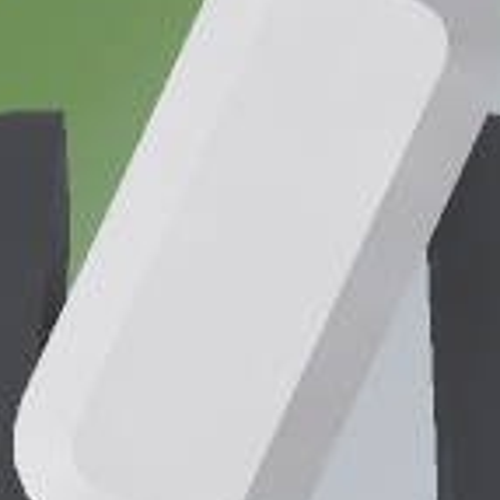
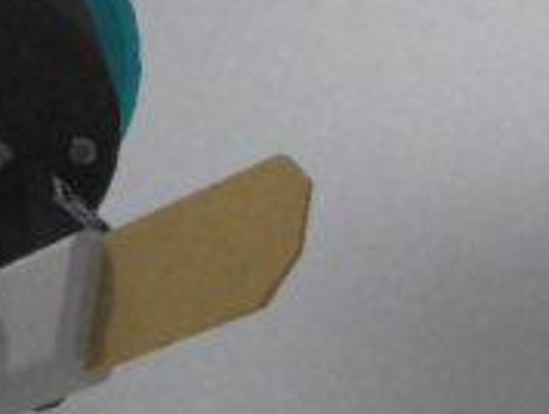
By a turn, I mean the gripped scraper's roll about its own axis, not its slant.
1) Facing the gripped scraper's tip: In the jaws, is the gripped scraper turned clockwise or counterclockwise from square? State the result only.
counterclockwise
